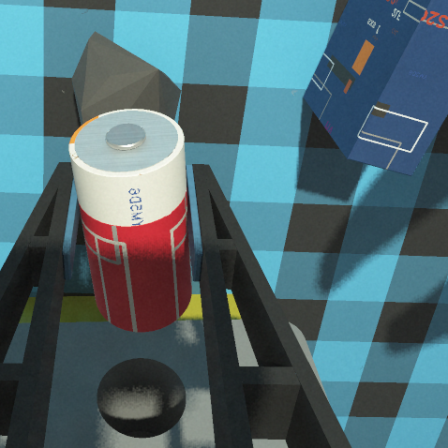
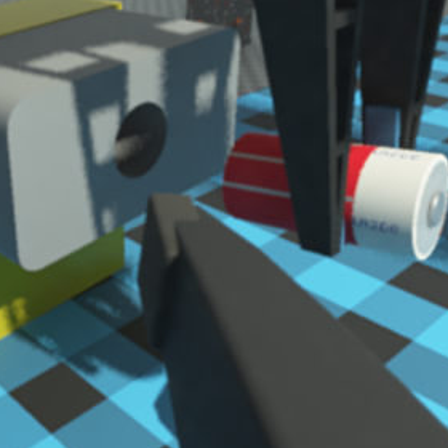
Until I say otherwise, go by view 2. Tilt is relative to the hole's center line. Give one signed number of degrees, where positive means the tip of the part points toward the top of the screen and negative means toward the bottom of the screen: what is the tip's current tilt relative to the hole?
-8
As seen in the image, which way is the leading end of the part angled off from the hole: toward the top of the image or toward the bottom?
bottom
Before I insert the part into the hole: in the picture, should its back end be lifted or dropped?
Dropped
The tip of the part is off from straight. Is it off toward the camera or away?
toward
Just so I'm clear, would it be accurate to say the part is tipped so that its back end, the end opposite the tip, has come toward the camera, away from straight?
No
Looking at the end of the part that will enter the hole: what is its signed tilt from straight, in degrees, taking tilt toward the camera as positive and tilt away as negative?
2°
